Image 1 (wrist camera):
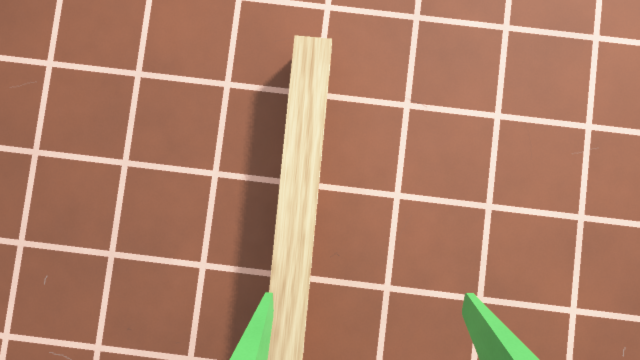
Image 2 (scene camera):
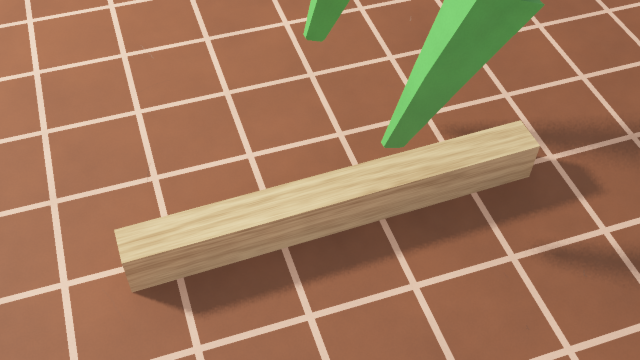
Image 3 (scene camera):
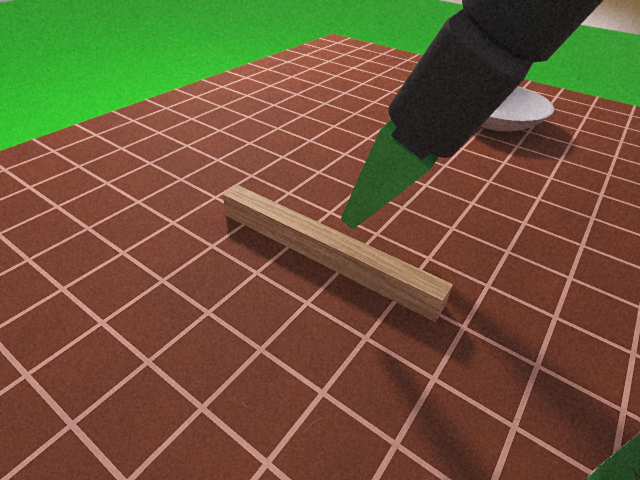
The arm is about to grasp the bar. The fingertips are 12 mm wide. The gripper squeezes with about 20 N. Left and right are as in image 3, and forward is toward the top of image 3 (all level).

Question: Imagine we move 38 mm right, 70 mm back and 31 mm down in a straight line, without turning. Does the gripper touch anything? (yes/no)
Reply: no
